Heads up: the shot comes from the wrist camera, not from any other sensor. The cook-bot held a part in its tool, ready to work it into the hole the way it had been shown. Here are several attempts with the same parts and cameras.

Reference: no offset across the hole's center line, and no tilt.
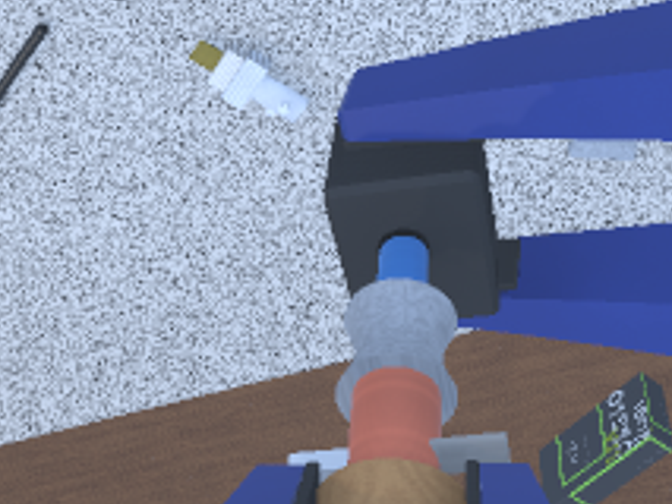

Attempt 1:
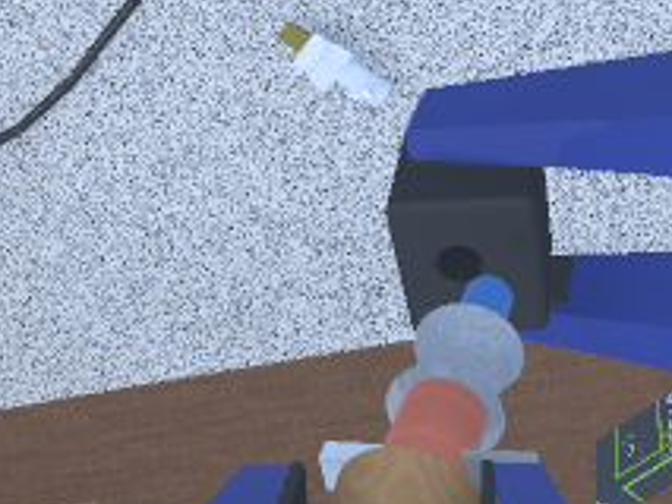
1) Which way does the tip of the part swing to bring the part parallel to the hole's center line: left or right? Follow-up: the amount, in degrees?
8° left

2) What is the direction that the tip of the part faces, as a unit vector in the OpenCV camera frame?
[0.21, -0.60, 0.78]

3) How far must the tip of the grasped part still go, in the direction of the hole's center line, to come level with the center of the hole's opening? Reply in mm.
8.8 mm

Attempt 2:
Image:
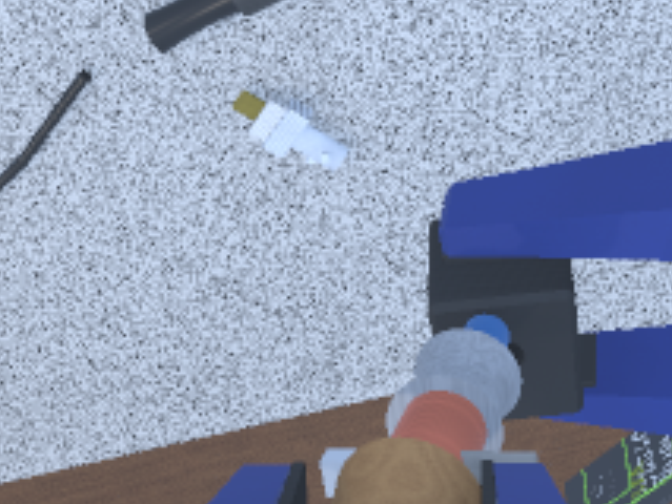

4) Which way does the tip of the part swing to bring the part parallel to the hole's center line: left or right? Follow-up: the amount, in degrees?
12° left

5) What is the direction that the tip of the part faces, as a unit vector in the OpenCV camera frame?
[0.20, -0.47, 0.86]

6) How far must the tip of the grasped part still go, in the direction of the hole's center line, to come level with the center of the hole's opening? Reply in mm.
1.6 mm

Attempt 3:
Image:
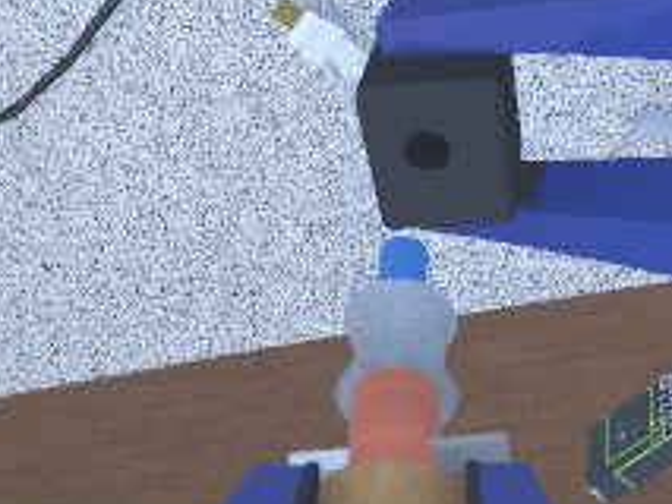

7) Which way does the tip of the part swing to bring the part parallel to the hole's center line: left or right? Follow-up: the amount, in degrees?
6° right

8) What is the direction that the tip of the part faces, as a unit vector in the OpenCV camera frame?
[-0.02, -0.72, 0.69]

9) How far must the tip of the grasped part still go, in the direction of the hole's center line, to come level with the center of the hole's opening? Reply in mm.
24.1 mm

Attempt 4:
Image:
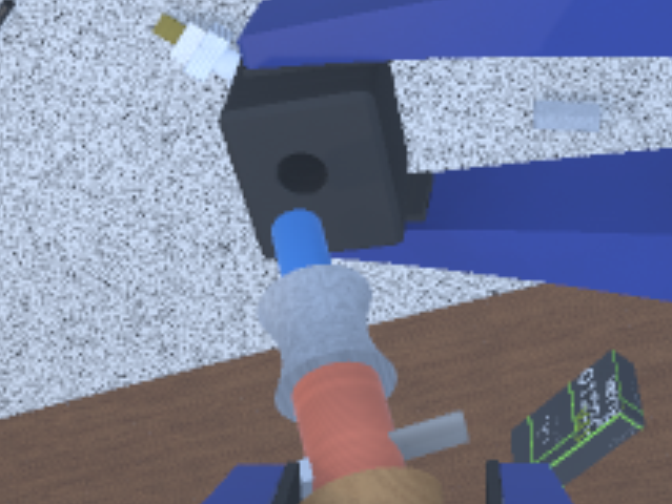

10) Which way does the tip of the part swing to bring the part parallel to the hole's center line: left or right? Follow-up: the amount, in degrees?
17° right

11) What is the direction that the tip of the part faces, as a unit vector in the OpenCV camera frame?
[-0.28, -0.79, 0.54]

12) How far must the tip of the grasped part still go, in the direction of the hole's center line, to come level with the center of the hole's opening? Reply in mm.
10.0 mm

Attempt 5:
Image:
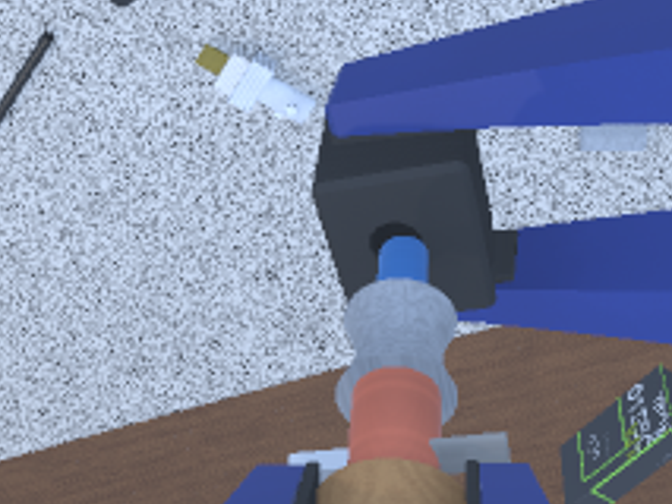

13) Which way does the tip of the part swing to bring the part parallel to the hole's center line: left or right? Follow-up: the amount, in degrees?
0°

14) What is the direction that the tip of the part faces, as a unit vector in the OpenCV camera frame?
[-0.02, -0.72, 0.69]

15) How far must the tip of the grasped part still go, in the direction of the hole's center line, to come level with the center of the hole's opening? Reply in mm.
0.1 mm
